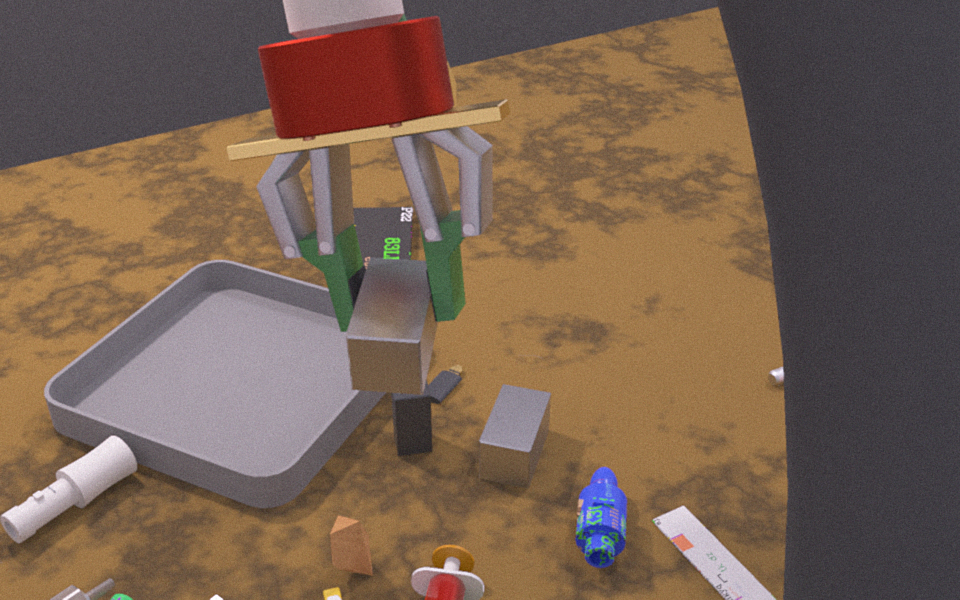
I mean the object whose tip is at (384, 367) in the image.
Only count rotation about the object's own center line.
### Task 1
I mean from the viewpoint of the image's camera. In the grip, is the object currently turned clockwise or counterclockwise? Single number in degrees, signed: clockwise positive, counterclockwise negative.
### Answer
13
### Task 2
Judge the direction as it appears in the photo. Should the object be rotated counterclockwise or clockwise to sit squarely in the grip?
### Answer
Counterclockwise
